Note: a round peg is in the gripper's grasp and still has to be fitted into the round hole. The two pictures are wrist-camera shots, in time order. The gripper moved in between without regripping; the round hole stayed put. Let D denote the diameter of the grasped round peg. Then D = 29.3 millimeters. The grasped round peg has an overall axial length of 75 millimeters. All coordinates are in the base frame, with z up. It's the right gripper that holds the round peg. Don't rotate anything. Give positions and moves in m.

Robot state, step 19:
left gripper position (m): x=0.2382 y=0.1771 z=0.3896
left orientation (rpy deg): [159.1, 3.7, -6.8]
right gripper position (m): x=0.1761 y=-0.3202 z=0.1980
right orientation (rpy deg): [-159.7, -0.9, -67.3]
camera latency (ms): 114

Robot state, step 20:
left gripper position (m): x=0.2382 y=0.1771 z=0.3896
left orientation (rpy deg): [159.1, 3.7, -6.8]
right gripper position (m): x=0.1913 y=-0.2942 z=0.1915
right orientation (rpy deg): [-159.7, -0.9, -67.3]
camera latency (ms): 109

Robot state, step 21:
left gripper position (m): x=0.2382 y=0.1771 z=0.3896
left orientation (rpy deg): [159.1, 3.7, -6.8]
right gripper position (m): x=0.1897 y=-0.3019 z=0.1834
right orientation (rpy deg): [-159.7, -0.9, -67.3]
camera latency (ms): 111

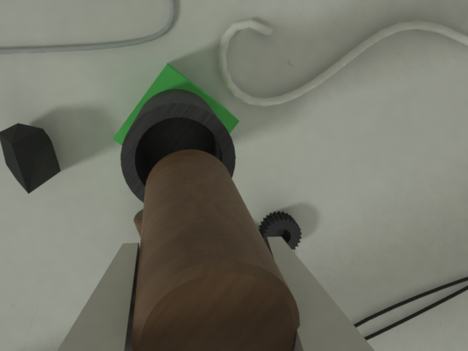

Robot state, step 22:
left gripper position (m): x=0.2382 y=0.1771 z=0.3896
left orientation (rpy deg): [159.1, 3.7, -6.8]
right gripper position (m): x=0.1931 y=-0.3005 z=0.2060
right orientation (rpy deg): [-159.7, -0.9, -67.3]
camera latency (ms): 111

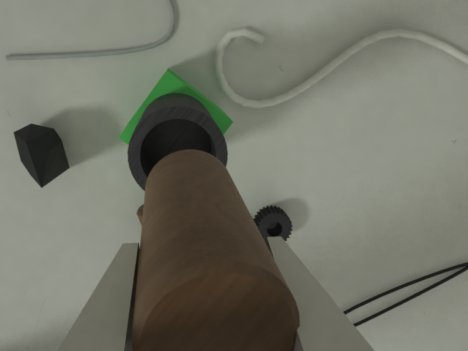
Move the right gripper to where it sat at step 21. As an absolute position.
x=0.1897 y=-0.3019 z=0.1834
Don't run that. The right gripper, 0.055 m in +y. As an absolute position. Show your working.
Now at x=0.1931 y=-0.3005 z=0.2060
Move by x=0.0000 y=0.0550 z=0.0000
x: 0.1931 + 0.0000 = 0.1931
y: -0.3005 + 0.0550 = -0.2455
z: 0.2060 + 0.0000 = 0.2060
Answer: x=0.1931 y=-0.2455 z=0.2060
